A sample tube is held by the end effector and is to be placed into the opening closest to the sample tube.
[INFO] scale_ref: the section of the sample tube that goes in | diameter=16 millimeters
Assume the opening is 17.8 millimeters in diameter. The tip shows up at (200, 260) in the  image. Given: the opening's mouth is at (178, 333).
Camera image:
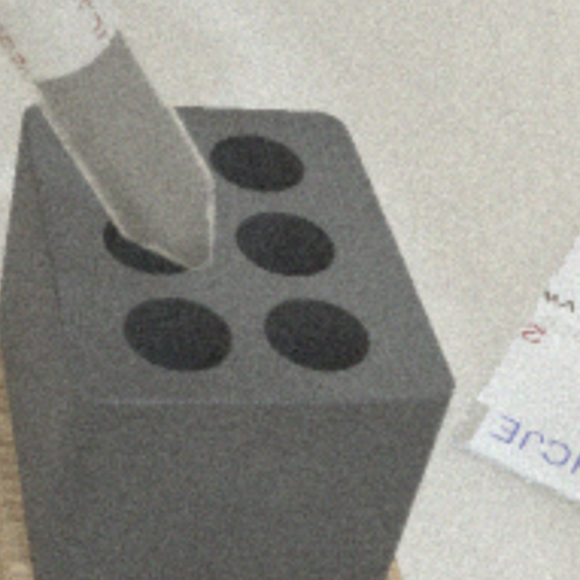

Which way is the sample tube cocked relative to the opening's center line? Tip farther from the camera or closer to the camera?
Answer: farther

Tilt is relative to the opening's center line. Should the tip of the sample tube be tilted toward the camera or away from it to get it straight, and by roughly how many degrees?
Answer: Toward the camera, 15.9°

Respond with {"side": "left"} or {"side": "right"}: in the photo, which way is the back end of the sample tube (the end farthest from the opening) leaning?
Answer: {"side": "left"}

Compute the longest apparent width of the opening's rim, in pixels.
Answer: 111 px

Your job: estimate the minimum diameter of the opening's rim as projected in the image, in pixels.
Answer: 72 px

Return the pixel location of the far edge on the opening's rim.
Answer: (185, 299)

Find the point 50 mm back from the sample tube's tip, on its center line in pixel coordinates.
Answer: (63, 35)

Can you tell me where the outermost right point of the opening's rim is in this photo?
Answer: (232, 345)

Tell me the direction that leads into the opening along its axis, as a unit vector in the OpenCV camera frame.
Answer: [-0.17, 0.77, 0.61]

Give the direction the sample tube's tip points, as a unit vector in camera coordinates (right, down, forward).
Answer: [0.37, 0.61, 0.70]

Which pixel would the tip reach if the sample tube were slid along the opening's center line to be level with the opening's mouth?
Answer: (184, 334)
